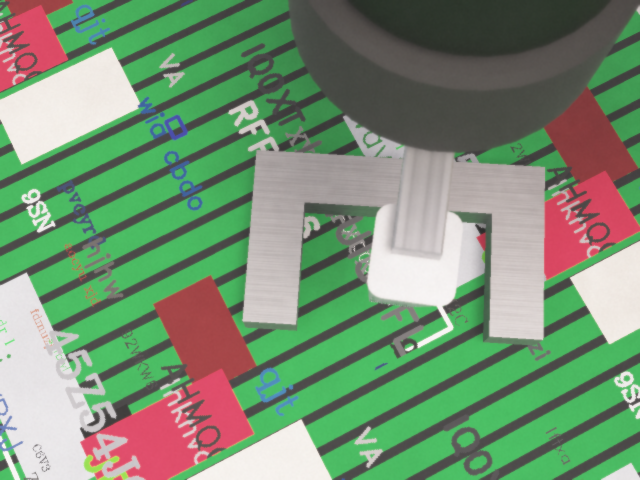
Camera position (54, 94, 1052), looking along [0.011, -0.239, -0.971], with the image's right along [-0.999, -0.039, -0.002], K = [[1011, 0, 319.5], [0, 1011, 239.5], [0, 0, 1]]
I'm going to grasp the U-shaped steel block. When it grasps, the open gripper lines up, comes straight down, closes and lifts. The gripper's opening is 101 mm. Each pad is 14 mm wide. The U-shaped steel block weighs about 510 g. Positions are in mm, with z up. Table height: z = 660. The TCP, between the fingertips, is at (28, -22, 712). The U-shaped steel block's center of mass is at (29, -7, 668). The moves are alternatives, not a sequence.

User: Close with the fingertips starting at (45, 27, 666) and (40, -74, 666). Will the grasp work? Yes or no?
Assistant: Yes

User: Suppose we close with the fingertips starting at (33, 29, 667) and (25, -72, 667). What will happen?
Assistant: It's held firmly, and lifts cleanly.

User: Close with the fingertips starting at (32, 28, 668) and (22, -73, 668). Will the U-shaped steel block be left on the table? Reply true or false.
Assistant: false

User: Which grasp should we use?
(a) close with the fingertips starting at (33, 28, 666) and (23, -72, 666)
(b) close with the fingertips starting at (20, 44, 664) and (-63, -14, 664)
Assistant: (a)

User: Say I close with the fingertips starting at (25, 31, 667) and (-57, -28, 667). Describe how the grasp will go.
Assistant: It slips out of the fingers as they lift.

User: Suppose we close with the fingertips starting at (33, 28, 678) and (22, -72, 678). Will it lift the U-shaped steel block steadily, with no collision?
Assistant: No.

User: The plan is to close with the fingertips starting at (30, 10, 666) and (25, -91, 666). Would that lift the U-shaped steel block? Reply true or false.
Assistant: true
